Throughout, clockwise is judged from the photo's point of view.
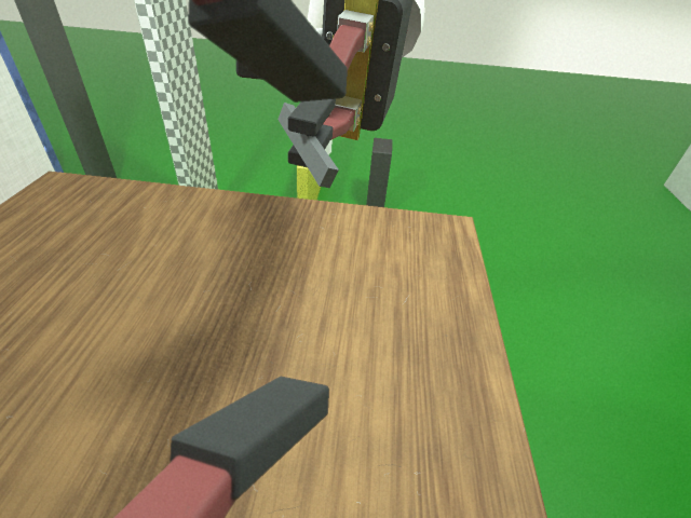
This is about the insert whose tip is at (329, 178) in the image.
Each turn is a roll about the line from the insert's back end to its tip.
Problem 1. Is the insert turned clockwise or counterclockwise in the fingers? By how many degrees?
Clockwise, 21°

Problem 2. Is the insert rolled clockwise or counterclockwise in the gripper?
Clockwise
